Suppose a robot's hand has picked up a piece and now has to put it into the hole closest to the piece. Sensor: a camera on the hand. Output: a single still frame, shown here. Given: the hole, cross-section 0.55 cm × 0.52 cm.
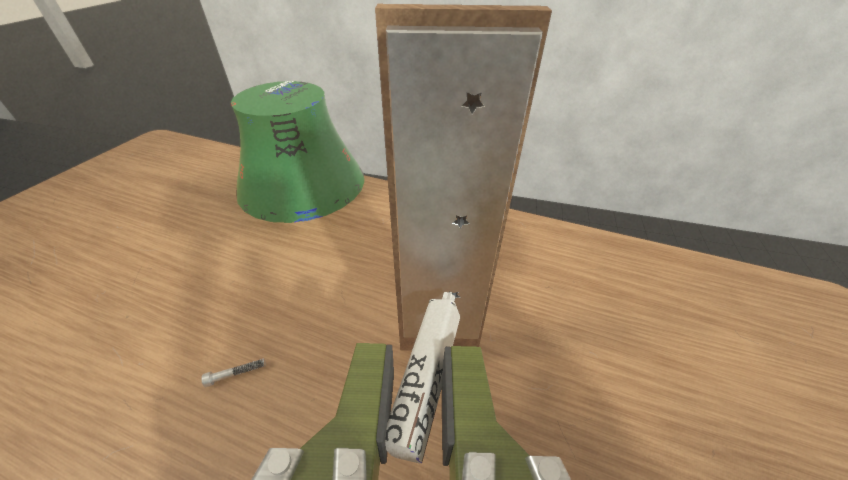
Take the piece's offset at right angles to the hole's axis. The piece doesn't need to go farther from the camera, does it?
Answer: Yes, it does.
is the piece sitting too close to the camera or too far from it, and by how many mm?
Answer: too close to the camera, 7.0 mm
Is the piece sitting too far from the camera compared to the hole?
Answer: No
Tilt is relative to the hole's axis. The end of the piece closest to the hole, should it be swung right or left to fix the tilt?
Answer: It should be swung left.
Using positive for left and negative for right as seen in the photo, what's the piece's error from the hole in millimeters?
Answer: +1.5 mm
